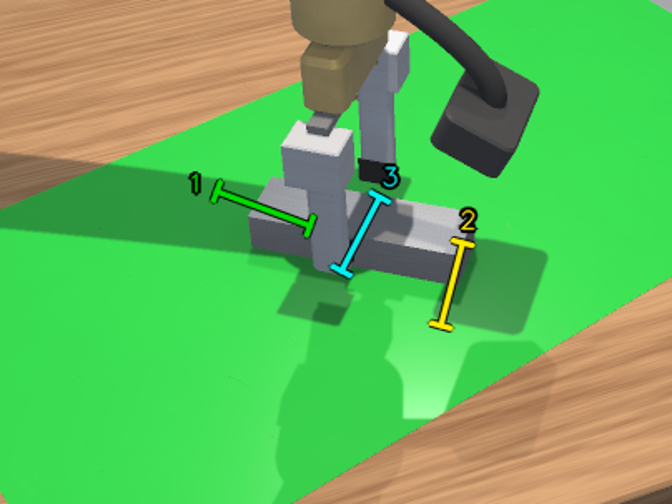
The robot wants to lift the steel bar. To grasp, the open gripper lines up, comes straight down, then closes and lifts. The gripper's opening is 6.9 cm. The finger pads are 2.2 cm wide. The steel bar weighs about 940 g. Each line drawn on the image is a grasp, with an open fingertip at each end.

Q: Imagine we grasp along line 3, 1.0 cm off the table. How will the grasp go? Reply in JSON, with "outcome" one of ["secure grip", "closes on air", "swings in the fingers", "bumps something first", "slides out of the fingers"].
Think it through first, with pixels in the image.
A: Open fingertips: [341, 270] and [379, 197]
Way in: clear.
The fingers overlap it by 1.4 cm from their tips.
Width at the pads: 3.8 cm
Once gripped, the pads press on it head-on.
Weight: about 940 g
Center of mass: [362, 230], 0.1 cm horizontally from the middle of where it's gripped
The pads can hold that.
Answer: {"outcome": "secure grip"}
